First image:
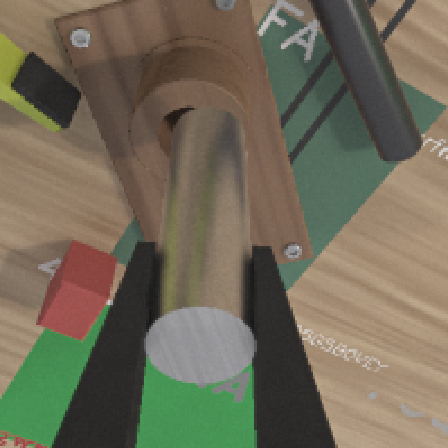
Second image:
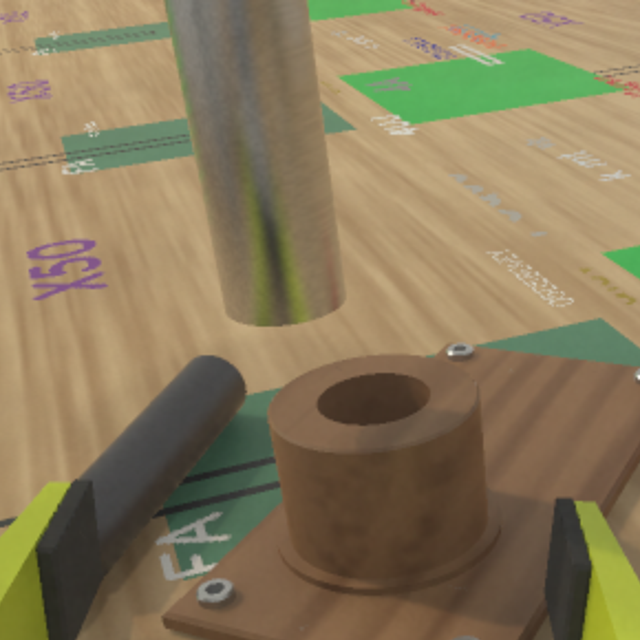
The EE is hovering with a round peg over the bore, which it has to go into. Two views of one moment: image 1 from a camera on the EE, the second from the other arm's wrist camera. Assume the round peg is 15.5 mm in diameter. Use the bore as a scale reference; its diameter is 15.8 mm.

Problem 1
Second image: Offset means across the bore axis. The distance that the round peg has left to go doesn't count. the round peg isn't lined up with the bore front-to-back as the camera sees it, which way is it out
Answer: forward, toward the camera
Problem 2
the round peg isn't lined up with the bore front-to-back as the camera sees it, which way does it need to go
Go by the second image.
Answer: back, away from the camera
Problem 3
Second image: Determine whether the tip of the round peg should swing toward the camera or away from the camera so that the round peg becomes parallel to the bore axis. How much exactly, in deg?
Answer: 0.0 degrees
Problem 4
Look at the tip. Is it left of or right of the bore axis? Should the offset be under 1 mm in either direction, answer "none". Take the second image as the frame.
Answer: left
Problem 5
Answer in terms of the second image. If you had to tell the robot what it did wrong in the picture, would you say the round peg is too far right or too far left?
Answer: I'd say it's too far left.
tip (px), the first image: (208,138)
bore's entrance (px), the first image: (190,136)
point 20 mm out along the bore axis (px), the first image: (186,182)
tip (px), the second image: (286,302)
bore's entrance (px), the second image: (373,398)
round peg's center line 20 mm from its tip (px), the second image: (259,142)
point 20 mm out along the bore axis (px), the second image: (356,258)
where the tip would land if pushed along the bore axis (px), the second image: (304,414)
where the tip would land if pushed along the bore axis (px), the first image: (210,104)
